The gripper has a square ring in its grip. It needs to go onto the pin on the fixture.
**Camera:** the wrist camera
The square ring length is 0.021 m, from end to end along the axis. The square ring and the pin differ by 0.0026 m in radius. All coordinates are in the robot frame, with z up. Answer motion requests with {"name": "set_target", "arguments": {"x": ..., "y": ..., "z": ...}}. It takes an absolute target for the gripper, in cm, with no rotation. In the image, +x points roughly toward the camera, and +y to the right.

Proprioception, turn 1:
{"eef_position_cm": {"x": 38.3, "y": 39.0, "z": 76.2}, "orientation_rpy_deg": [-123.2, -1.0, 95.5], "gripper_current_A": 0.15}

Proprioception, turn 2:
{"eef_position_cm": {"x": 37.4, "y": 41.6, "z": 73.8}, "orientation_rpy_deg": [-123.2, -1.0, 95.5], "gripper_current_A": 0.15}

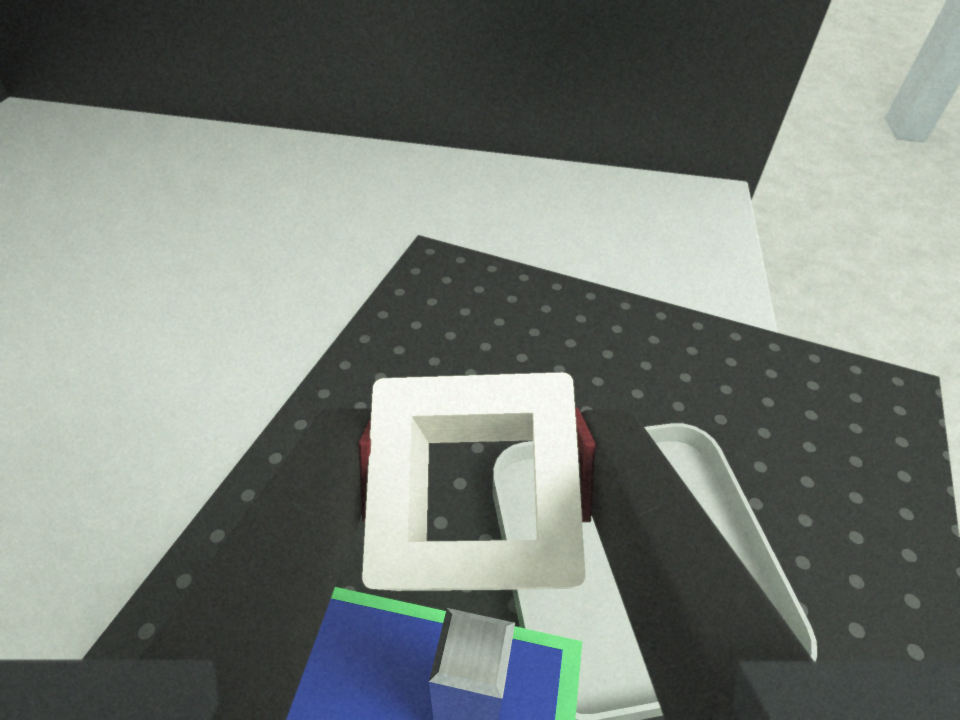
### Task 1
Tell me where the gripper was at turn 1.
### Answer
{"x": 38.3, "y": 39.0, "z": 76.2}
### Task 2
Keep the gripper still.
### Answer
{"name": "set_target", "arguments": {"x": 37.4, "y": 41.6, "z": 73.8}}
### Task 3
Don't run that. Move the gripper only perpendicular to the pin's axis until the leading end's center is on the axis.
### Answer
{"name": "set_target", "arguments": {"x": 39.2, "y": 41.7, "z": 73.8}}
